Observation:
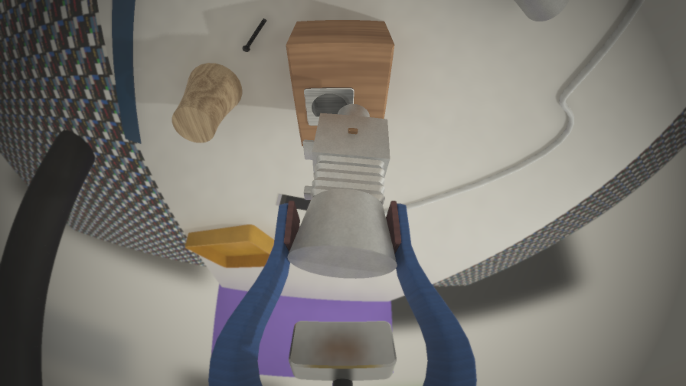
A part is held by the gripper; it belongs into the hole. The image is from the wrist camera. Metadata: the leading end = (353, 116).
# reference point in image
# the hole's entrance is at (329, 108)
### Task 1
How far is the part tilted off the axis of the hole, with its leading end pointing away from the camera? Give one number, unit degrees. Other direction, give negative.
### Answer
0.5
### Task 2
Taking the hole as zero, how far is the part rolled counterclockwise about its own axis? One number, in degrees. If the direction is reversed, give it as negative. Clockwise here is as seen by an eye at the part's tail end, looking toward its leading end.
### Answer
-2.5
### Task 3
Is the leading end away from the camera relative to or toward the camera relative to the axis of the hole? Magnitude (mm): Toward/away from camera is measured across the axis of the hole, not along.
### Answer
Away, 1 mm
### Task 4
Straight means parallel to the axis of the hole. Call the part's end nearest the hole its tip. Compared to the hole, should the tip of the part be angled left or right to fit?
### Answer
Left.
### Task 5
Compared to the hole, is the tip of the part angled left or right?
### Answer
Right.
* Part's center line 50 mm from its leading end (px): (347, 192)
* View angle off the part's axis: 39.2°
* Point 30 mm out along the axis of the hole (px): (327, 146)
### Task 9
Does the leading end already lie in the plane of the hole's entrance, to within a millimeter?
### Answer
No
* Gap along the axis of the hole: 6 mm
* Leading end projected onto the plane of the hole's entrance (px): (353, 109)
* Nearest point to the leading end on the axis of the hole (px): (329, 115)
